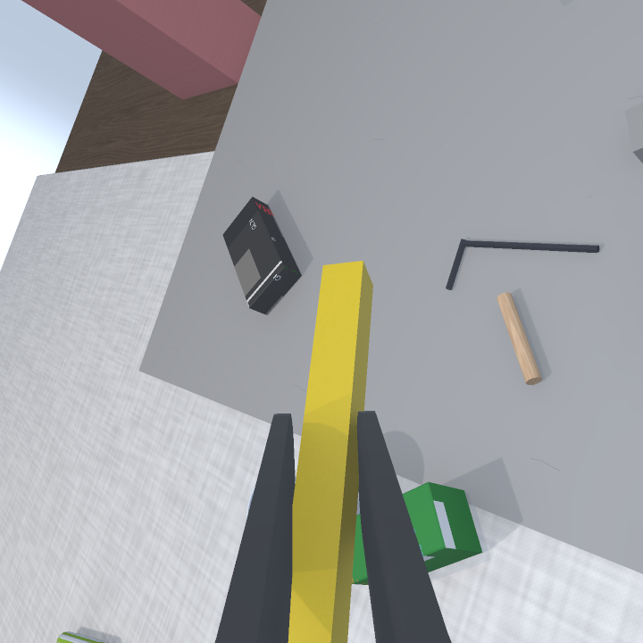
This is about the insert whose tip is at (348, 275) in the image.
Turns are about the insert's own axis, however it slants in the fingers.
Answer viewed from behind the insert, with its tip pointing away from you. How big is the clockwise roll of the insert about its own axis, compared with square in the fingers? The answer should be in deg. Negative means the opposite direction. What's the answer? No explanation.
-16.5
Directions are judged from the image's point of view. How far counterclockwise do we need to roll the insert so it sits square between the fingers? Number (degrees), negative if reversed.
-16.5
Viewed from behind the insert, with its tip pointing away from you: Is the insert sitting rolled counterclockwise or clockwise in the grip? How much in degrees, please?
counterclockwise, 16.5 degrees
